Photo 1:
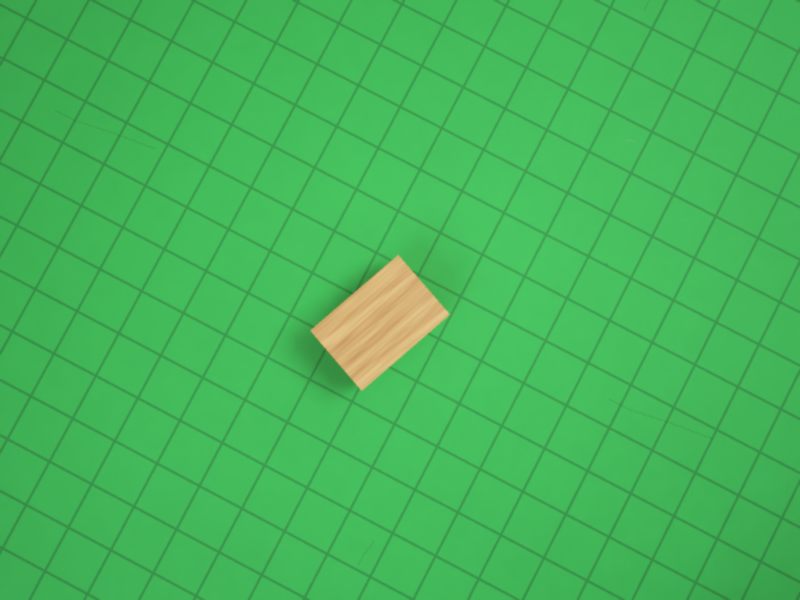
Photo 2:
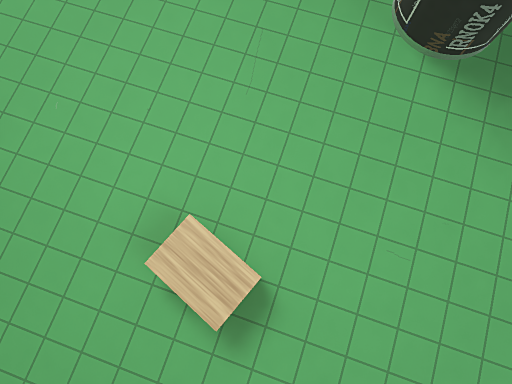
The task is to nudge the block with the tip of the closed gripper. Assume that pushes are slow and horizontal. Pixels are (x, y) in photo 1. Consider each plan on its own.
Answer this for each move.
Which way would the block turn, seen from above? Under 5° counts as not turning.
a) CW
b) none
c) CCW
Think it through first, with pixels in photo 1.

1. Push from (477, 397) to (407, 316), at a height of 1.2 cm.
Center of mass: (381, 322)
Looking along the push, its line passes 1.0 cm right of the center of mass.
Pushing on the right turns it counterclockwise.
Answer: c

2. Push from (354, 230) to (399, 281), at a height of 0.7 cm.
Center of mass: (381, 322)
Looking along the push, its line passes 1.7 cm left of the center of mass.
Pushing on the left turns it clockwise.
Answer: a

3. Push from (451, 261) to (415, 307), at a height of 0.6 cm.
Center of mass: (381, 322)
Looking along the push, its line passes 0.7 cm left of the center of mass.
Pushing on the left turns it clockwise.
Answer: a

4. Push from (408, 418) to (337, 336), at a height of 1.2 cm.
Center of mass: (381, 322)
Looking along the push, its line passes 1.7 cm left of the center of mass.
Pushing on the left turns it clockwise.
Answer: a

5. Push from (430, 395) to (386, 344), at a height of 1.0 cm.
Center of mass: (381, 322)
Looking along the push, its line passes 0.5 cm left of the center of mass.
Pushing on the left turns it clockwise.
Answer: a
